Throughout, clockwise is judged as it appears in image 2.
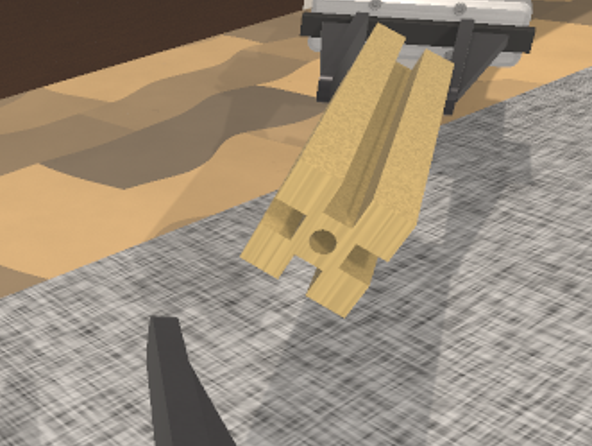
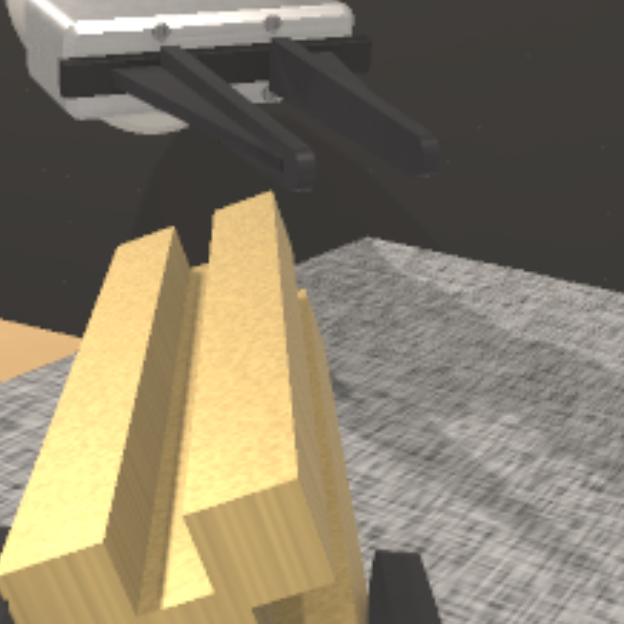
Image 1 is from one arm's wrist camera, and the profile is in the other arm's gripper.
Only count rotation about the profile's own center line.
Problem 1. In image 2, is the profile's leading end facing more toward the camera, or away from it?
away

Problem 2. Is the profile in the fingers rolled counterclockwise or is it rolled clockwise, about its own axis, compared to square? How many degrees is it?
24° counterclockwise

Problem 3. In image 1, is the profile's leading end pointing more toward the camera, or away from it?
toward
